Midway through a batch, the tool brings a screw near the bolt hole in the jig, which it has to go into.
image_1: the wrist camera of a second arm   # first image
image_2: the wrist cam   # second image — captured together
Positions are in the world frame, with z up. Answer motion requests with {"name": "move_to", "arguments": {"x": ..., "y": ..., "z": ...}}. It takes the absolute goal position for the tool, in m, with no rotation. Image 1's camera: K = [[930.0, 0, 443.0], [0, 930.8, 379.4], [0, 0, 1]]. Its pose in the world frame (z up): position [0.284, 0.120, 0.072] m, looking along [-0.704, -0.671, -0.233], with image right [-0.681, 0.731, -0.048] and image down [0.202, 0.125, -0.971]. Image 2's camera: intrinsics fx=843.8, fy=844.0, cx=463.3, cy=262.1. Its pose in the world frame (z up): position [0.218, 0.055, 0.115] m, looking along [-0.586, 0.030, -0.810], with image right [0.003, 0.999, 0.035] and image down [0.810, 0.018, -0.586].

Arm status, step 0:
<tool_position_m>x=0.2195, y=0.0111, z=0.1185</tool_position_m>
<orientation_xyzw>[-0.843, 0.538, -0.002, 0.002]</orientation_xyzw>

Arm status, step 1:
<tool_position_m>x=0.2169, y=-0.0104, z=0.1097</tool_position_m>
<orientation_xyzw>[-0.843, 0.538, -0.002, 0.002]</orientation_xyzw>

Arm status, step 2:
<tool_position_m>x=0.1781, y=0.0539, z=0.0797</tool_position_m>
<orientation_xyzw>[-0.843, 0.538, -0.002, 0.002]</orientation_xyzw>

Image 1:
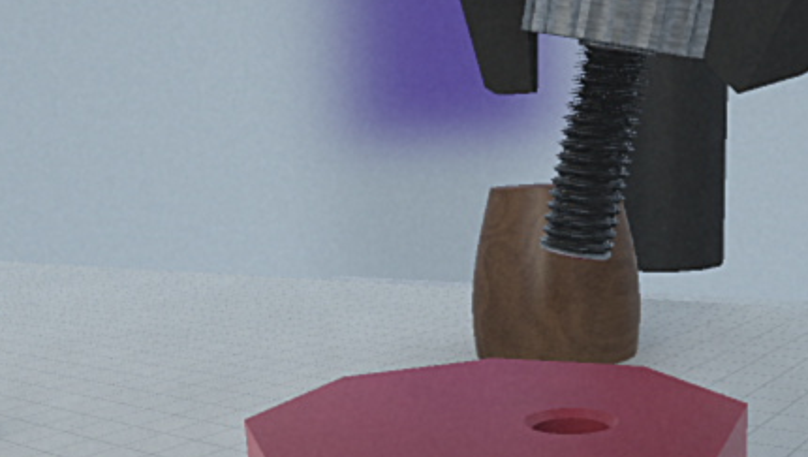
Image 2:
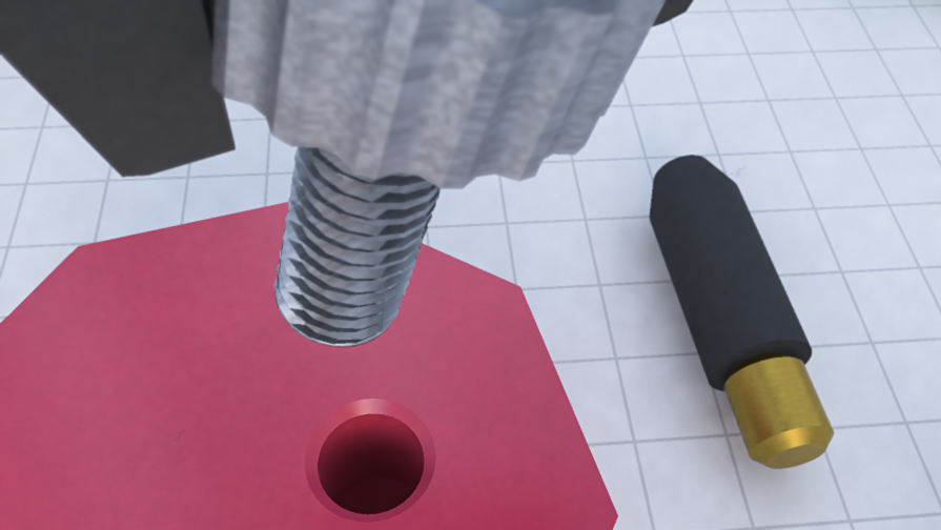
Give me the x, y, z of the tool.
x=0.1781, y=0.0539, z=0.0797

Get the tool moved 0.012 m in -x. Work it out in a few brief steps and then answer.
Now at x=0.1781, y=0.0539, z=0.0797
Move by x=-0.0120, y=0.0000, z=0.0000
x: 0.1781 - 0.0120 = 0.1661
y: 0.0539 + 0.0000 = 0.0539
z: 0.0797 + 0.0000 = 0.0797
So: {"name": "move_to", "arguments": {"x": 0.1661, "y": 0.0539, "z": 0.0797}}

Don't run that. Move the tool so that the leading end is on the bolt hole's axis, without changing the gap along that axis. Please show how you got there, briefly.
Now at x=0.1781, y=0.0539, z=0.0797
Move by x=0.0040, y=0.0017, z=0.0000
x: 0.1781 + 0.0040 = 0.1821
y: 0.0539 + 0.0017 = 0.0556
z: 0.0797 + 0.0000 = 0.0797
So: {"name": "move_to", "arguments": {"x": 0.1821, "y": 0.0556, "z": 0.0797}}

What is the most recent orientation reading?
[-0.843, 0.538, -0.002, 0.002]
